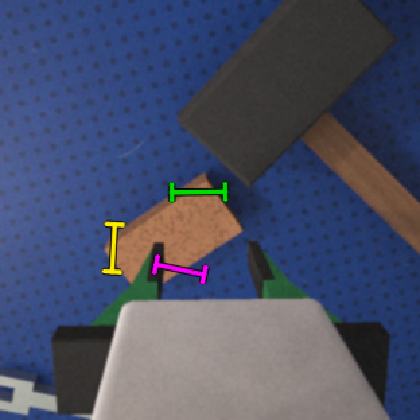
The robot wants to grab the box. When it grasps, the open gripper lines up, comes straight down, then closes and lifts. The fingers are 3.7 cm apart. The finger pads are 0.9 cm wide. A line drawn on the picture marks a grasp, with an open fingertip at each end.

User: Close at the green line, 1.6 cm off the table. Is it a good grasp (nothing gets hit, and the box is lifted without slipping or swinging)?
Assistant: No.
